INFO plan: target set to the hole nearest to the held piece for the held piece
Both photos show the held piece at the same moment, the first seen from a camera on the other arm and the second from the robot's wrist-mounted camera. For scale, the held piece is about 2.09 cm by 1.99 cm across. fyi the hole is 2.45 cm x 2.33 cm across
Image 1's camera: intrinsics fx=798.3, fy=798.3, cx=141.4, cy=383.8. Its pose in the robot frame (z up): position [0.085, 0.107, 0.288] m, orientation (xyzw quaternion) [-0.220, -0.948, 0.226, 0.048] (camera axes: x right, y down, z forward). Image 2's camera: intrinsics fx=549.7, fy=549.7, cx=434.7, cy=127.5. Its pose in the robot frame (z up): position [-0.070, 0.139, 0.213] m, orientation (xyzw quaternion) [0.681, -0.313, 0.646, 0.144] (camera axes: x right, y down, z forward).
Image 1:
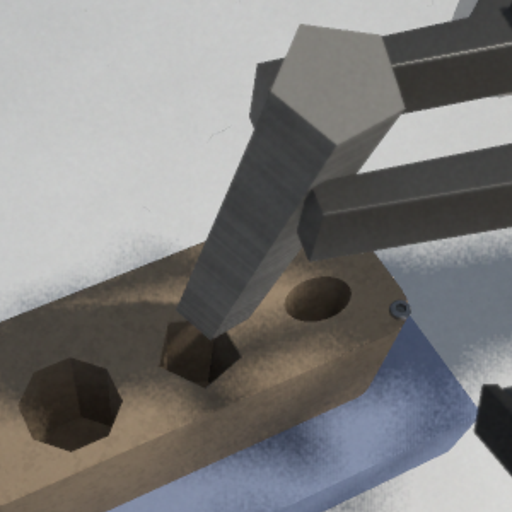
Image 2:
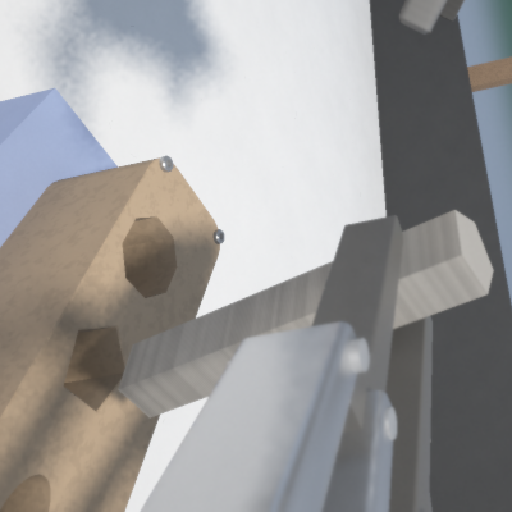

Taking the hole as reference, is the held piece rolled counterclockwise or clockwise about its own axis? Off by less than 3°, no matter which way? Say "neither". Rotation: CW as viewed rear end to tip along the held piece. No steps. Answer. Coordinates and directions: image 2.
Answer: Clockwise

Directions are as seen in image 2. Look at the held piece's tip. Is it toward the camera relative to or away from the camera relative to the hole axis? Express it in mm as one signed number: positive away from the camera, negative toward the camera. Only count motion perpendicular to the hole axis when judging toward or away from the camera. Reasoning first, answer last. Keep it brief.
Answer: Image 2: tip at [150, 377], hole at [98, 364]
Image 1: tip at [213, 303], hole at [198, 349]
Let g be the gap along the axis, d the offset away from image 2's camera, and s the offset downward in image 2
s ≈ 6.0 mm
In image 2 it looks 13.2 mm out along the axis: 0.76 g + 0.65 d - 0.01 s = 13.2
In image 1 it looks 2.7 mm across the axis (right is positive): -0.92 d + 0.39 s = 2.7
Solving: g = 17.8 mm, d = -0.4 mm
=> -0.4

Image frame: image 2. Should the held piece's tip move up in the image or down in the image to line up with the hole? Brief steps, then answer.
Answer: Tip at [150, 377], hole at [98, 364]
Gap along the axis ≈ 17.8 mm
Pushed straight in, it lands at [96, 386]
Its miss has a component of 21.6 px down in the image
Scale that way ≈ 3.6 px/mm
Offset = 21.6 / 3.6 = 6.0 mm
=> Up

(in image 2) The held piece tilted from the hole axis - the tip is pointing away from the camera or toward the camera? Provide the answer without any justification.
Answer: Away

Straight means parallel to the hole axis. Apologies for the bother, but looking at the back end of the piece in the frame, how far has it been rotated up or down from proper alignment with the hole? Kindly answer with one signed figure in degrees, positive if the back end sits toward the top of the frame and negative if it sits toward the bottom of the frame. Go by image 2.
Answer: +9°
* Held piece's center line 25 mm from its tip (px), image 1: [231, 271]
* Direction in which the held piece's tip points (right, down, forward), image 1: [-0.09, 0.22, 0.97]
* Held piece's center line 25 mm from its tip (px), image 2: [216, 351]
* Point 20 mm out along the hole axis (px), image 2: [158, 353]
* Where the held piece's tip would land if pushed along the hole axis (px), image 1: [208, 334]

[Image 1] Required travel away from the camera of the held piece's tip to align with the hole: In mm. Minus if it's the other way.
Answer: -5.4

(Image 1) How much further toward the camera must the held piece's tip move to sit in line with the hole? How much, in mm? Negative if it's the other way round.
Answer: 5.4
